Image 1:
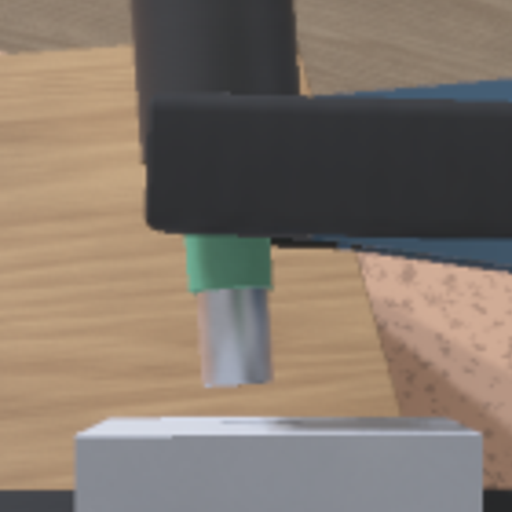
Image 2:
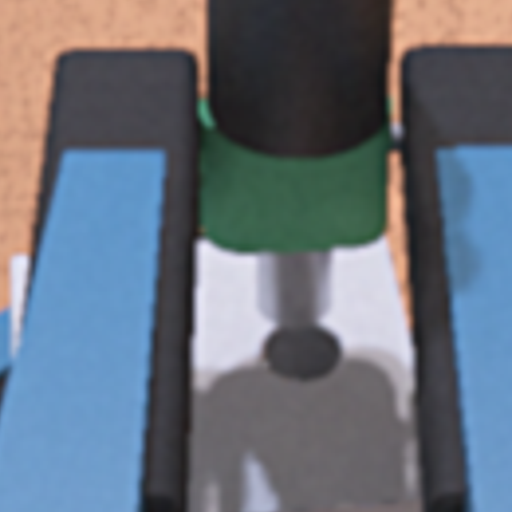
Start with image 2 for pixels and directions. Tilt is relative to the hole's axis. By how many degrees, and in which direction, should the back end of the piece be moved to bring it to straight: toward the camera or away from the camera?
4°, toward the camera

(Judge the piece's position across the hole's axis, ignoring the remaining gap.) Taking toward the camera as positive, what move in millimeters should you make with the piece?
2 mm

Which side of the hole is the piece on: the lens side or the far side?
the far side

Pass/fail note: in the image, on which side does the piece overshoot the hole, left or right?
Left

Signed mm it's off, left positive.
1 mm
